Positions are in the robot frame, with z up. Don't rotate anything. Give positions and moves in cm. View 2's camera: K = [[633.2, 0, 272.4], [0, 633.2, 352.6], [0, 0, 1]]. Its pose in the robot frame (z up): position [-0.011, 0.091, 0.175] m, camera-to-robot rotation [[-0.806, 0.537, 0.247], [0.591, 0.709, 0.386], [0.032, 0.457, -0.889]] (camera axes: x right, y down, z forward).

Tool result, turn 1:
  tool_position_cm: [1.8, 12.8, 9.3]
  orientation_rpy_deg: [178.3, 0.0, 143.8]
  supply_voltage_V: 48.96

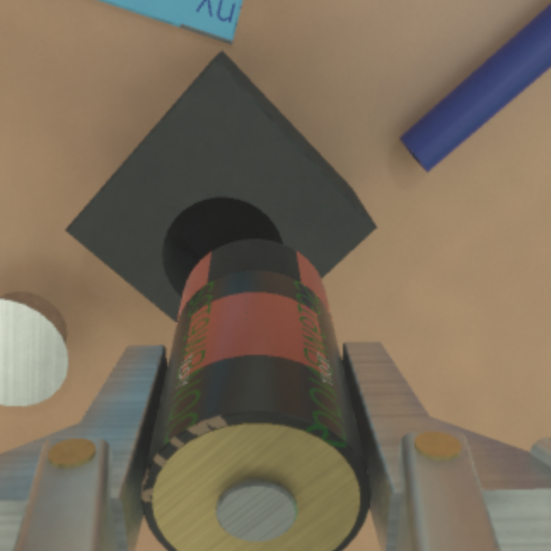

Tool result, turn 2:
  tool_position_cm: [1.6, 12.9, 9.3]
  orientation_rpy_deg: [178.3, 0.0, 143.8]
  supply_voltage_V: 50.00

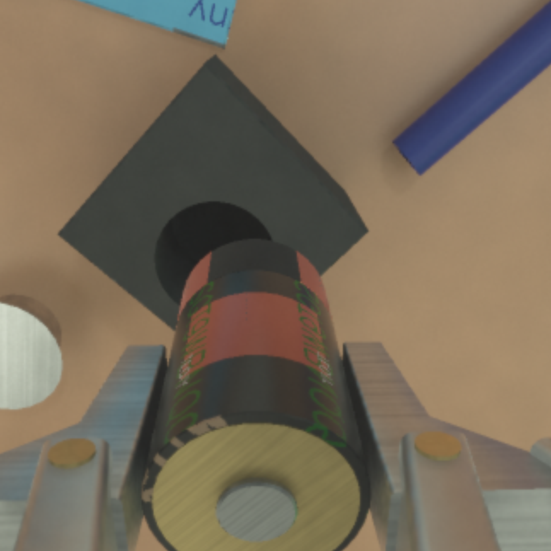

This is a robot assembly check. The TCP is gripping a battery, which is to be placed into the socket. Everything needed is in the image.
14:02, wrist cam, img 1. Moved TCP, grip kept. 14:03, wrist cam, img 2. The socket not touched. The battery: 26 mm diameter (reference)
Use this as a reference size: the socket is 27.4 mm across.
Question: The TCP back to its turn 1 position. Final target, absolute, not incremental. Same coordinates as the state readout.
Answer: [1.8, 12.8, 9.3]
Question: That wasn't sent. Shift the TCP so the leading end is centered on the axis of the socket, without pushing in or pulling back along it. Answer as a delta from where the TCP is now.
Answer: [0.8, -0.3, 0.0]
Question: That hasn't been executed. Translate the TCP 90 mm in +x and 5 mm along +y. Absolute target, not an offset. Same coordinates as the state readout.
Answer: [10.6, 13.4, 9.3]
